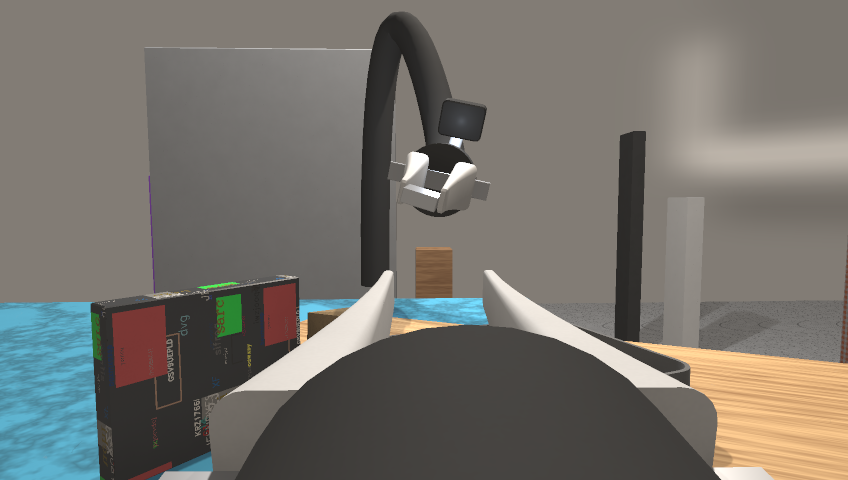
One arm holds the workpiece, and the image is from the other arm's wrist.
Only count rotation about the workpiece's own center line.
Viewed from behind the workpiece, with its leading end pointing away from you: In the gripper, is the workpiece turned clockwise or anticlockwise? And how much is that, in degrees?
Anticlockwise, 5 degrees
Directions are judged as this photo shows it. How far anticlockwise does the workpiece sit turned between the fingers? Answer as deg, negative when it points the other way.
-5
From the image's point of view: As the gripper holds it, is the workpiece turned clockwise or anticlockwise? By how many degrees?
Clockwise, 5 degrees
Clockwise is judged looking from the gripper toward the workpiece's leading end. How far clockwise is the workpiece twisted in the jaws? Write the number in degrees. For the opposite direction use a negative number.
-5
